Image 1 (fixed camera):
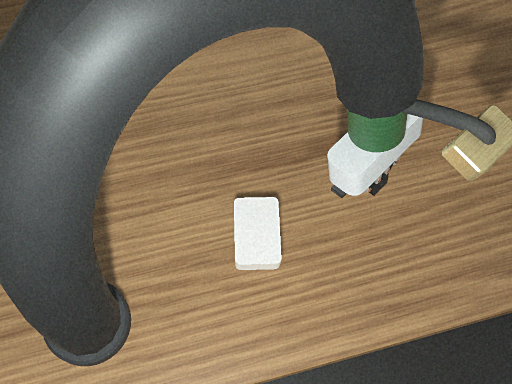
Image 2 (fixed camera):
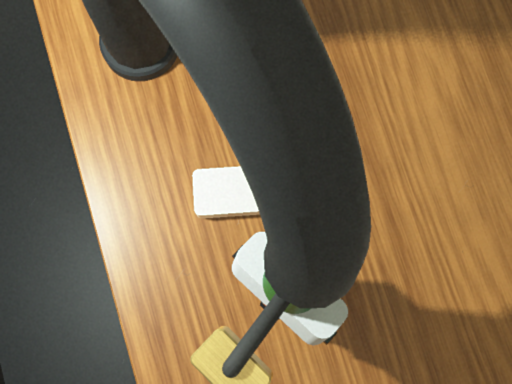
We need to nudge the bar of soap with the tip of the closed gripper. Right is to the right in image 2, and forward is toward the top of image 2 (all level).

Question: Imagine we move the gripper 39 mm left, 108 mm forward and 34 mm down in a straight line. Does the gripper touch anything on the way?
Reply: Yes.
